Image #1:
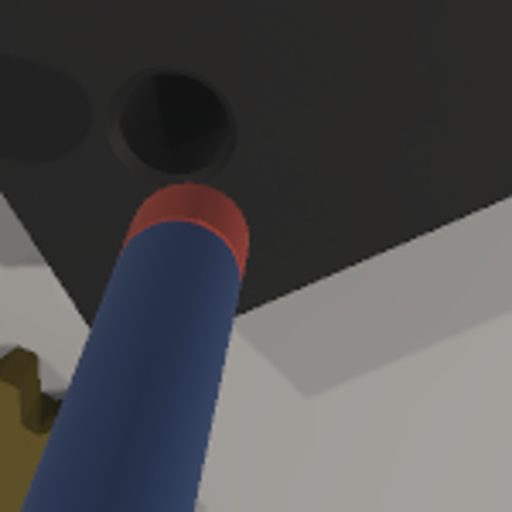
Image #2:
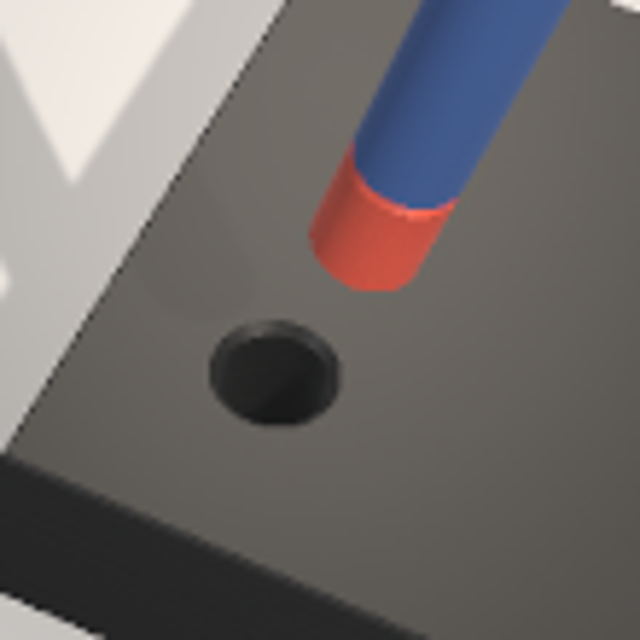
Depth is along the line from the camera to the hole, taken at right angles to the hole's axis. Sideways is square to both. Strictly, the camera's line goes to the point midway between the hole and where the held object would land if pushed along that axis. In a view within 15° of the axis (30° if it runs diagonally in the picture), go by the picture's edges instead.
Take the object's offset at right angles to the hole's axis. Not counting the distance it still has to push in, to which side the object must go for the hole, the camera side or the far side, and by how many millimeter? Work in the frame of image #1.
To the far side, 3.9 mm.

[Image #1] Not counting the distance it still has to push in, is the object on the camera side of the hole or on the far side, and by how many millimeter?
On the camera side, 3.9 mm.

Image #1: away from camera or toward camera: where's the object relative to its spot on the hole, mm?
toward camera, 3.9 mm

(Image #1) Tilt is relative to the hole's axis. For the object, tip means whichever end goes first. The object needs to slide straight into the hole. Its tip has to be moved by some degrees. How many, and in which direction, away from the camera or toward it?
11 degrees, toward the camera.

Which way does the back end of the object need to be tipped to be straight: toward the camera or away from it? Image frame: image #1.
The back end needs to be tipped away from the camera.

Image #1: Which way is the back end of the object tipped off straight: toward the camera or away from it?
The back end is tipped toward the camera.

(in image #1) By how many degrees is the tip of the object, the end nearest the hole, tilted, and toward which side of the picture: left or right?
3° to the left

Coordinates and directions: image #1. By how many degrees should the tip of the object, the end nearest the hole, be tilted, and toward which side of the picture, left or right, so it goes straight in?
3° to the right

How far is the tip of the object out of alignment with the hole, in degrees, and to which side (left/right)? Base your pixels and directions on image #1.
3 degrees, left

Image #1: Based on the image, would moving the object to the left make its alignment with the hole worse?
No

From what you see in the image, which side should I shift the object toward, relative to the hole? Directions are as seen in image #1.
The left
